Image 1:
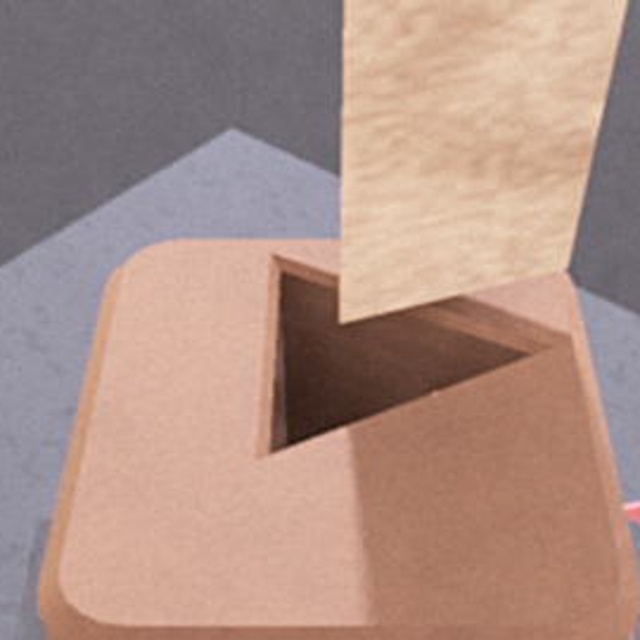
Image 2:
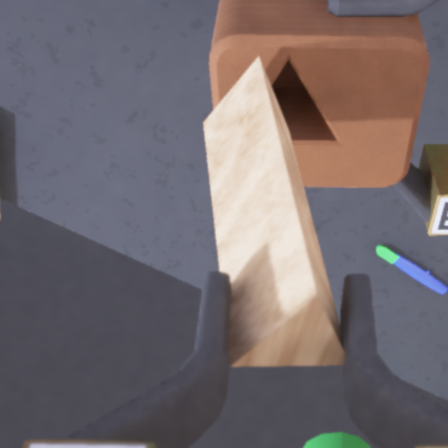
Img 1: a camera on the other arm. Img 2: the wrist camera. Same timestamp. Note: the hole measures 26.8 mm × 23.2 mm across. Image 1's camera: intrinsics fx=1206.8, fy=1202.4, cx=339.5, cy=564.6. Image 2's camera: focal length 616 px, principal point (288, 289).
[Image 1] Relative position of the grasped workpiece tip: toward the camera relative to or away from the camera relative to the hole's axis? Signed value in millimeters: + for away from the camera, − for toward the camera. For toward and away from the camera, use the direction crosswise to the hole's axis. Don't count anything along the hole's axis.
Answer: 9.4
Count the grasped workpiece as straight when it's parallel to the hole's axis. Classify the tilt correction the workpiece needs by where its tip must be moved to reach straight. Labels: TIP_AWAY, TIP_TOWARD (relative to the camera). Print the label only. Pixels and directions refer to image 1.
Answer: TIP_TOWARD
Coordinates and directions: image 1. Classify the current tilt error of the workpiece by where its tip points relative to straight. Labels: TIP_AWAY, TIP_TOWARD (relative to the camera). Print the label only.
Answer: TIP_AWAY
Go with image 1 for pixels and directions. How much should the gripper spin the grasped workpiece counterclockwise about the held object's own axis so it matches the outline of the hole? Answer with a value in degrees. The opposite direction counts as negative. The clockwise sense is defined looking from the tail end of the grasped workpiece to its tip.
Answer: 11
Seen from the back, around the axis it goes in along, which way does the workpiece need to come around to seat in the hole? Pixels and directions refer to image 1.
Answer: Counterclockwise
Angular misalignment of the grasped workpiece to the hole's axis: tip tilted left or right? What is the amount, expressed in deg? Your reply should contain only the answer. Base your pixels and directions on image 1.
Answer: left, 1°
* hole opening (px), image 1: (361, 347)
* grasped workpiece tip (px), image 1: (429, 248)
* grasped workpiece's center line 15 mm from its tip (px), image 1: (443, 107)
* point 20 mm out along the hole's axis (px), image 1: (364, 136)
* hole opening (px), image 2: (287, 117)
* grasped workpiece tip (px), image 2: (250, 104)
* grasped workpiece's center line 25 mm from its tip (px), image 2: (263, 168)
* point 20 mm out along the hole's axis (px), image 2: (286, 166)
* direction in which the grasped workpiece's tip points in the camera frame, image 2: [-0.15, -0.75, 0.64]
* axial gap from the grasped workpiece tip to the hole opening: 4.2 mm
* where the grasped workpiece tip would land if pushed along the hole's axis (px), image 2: (251, 94)
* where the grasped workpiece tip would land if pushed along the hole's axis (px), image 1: (427, 287)
